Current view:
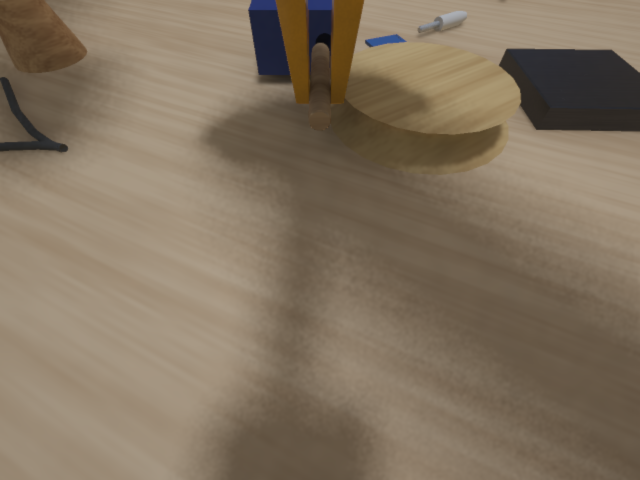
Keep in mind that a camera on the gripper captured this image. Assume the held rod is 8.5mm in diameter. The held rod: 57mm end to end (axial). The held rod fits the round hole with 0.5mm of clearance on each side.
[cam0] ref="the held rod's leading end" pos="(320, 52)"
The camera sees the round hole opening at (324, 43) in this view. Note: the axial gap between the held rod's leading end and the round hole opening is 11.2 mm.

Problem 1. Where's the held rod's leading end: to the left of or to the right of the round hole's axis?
Left
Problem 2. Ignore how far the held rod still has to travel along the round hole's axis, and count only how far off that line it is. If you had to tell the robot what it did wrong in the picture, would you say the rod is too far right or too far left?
I'd say it's too far left.
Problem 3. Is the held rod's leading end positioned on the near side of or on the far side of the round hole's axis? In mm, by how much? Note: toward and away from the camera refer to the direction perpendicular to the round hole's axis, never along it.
Near side, 1 mm
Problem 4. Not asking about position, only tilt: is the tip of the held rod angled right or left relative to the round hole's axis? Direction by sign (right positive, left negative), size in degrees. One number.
0
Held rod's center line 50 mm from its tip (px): (319, 110)
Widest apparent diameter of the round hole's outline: 21 px
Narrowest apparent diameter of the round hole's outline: 19 px
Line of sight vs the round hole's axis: 21°
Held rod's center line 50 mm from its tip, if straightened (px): (320, 110)
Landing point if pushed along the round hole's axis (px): (320, 42)
